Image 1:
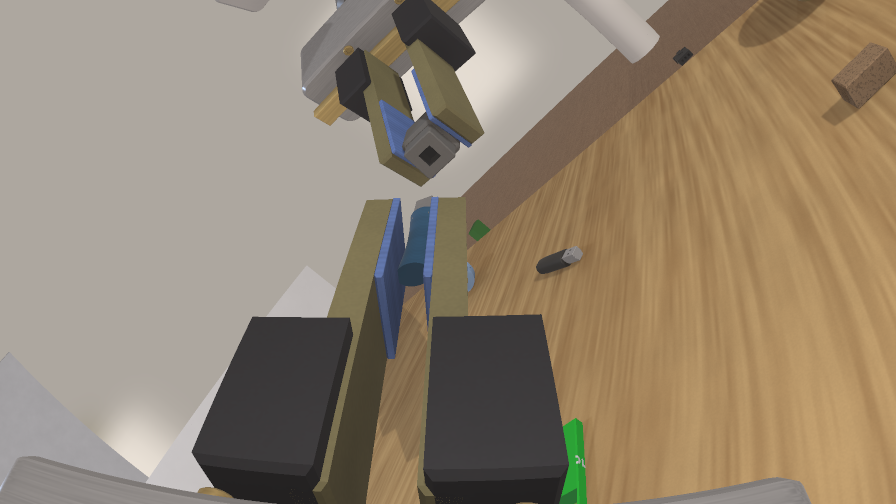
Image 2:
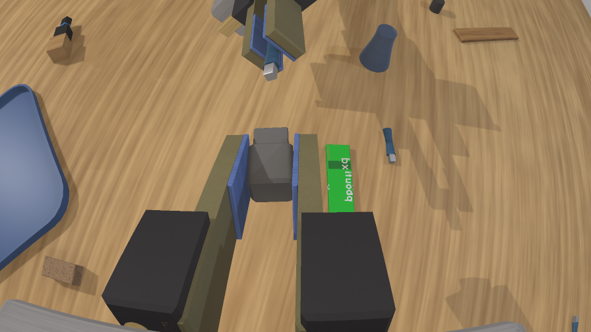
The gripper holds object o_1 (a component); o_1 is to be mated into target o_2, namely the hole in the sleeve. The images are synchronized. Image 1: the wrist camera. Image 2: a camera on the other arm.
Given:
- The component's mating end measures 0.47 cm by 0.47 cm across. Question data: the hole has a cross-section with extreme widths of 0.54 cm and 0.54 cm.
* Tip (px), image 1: (428, 204)
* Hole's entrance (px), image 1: (429, 155)
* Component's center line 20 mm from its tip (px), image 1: (419, 246)
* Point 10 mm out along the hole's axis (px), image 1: (427, 167)
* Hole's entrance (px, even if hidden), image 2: (271, 137)
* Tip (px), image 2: (270, 76)
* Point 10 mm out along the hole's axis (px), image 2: (272, 117)
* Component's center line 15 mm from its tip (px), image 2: (272, 56)
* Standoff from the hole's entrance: 35.9 mm
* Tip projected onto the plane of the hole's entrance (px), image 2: (269, 139)
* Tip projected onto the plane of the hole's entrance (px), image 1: (434, 155)
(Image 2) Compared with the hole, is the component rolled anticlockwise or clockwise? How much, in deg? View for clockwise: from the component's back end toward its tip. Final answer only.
21° clockwise
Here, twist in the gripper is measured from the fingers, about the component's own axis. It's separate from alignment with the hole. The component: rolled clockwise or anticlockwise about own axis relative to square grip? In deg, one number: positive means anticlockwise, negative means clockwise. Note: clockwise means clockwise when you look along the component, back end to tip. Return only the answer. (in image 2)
22
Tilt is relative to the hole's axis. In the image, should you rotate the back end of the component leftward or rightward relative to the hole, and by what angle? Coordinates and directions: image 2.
Leftward, 4°
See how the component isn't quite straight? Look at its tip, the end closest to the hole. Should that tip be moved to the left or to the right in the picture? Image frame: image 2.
Right
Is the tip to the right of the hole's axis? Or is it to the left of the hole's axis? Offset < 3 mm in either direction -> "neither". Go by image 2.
neither
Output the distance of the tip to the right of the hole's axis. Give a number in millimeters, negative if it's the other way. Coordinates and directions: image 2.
-1.1
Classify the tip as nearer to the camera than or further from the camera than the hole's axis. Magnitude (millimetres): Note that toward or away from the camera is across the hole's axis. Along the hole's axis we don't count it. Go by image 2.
1.1 mm further
